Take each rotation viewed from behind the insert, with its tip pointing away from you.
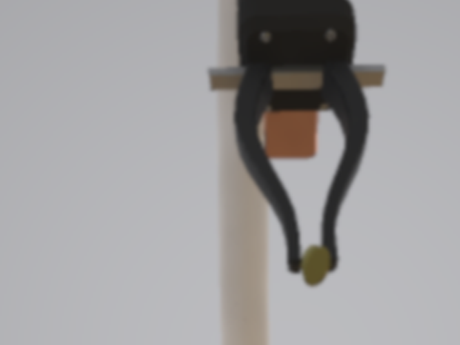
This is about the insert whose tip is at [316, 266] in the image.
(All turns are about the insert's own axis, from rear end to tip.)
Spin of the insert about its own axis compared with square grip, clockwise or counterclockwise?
Counterclockwise
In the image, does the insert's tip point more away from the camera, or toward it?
Toward
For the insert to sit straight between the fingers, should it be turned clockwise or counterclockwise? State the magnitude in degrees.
20° clockwise
